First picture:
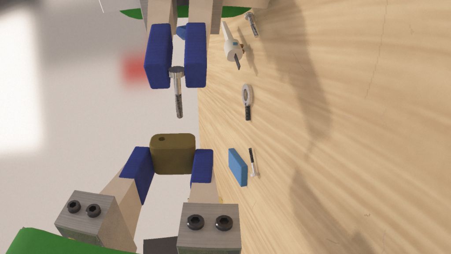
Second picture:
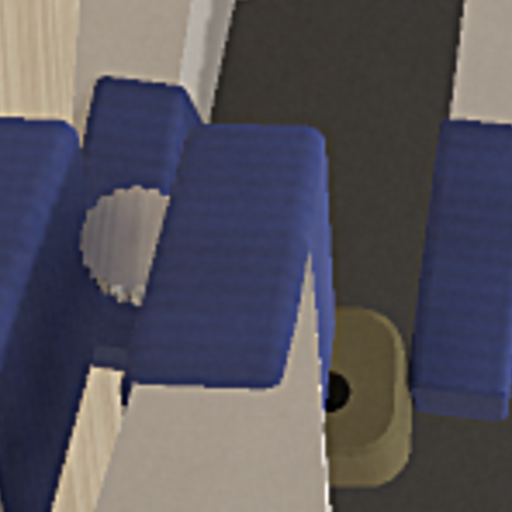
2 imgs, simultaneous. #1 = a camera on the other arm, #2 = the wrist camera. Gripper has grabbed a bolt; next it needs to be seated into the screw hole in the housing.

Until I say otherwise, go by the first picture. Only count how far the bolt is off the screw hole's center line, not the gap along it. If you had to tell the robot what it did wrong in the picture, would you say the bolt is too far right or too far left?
I'd say it's too far right.
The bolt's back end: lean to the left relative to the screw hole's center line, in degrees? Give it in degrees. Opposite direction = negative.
1.1
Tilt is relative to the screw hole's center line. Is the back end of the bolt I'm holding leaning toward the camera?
Yes.
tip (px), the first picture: (179, 116)
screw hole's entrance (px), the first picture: (161, 138)
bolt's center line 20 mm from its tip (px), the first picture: (177, 77)
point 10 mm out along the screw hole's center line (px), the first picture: (159, 121)
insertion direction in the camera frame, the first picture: [-0.04, 0.85, 0.53]
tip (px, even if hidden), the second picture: (188, 364)
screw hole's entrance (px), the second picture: (329, 391)
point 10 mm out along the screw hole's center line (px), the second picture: (318, 364)
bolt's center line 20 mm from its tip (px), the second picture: (143, 261)
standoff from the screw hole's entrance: 11.7 mm
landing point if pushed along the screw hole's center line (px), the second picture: (211, 396)
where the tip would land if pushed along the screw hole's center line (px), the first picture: (181, 137)
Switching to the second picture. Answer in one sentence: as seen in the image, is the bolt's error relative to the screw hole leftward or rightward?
Its error is leftward.
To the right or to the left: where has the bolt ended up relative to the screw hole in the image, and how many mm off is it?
To the left, 9.7 mm
